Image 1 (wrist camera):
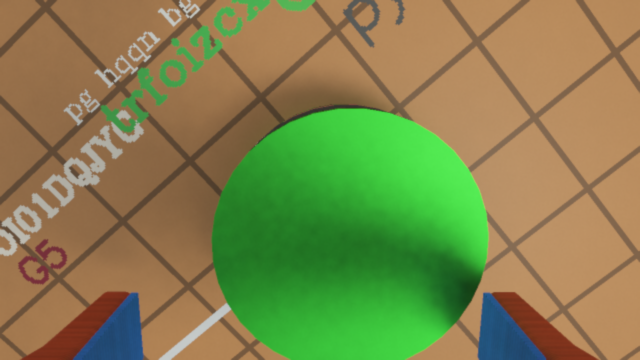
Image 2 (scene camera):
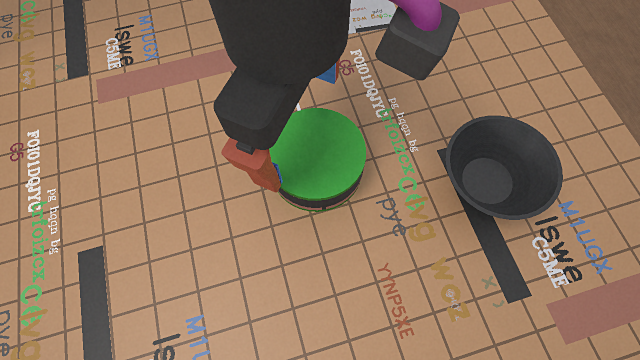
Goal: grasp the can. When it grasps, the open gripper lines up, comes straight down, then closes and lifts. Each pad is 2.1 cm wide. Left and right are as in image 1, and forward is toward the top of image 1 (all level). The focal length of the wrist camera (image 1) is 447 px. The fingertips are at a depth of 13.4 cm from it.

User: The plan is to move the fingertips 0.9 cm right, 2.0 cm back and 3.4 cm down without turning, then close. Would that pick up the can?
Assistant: No

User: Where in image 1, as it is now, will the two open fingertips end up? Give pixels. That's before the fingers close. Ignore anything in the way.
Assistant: [203, 325] and [466, 324]

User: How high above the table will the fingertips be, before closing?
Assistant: 0.9 cm

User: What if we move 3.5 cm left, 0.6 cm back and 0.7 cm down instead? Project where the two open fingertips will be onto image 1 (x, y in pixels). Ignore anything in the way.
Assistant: [41, 330] and [361, 329]
